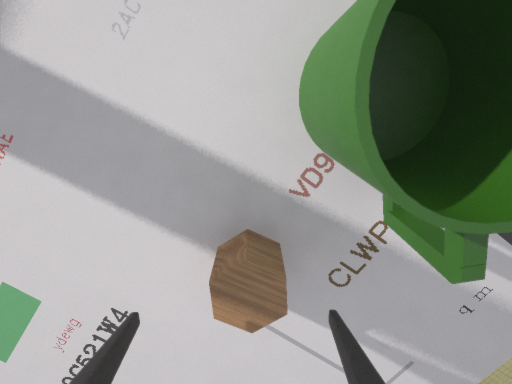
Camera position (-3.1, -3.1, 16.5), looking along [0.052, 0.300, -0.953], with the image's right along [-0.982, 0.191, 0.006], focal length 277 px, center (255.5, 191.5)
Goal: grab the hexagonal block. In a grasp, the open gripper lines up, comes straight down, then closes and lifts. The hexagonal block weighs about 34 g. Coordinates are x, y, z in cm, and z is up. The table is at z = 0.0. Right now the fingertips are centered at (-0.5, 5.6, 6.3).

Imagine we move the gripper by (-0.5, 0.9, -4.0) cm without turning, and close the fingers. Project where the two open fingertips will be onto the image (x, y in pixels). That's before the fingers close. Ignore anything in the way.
(178, 279) and (321, 277)

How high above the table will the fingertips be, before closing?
2.3 cm

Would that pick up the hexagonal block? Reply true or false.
true
